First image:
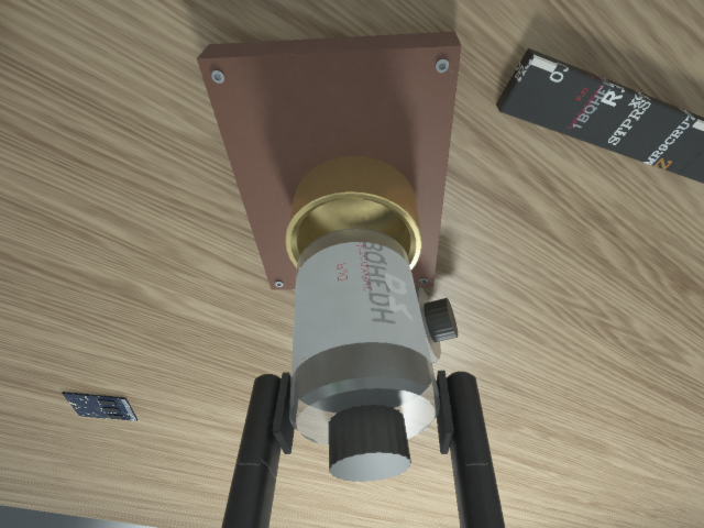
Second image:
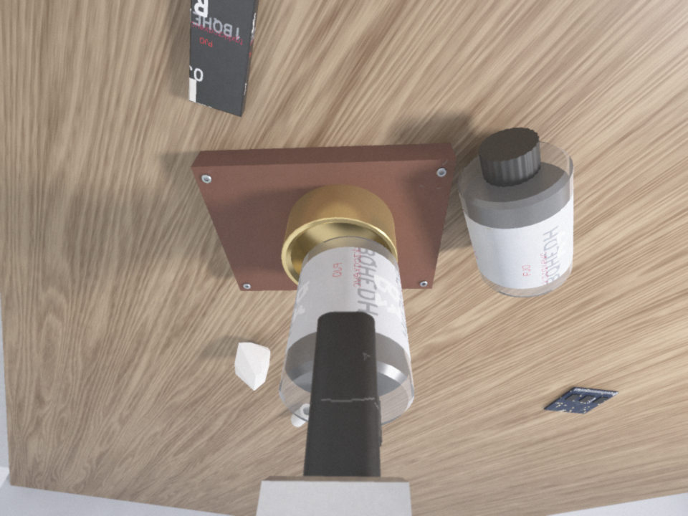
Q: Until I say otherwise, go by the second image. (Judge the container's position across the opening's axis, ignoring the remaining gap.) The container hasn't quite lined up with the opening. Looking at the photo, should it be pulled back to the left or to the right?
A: It should be pulled back to the left.
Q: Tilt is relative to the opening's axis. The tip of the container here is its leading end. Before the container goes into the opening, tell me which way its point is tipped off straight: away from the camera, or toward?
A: Away
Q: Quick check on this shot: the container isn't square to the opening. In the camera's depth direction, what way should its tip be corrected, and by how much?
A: Toward the camera, 6°
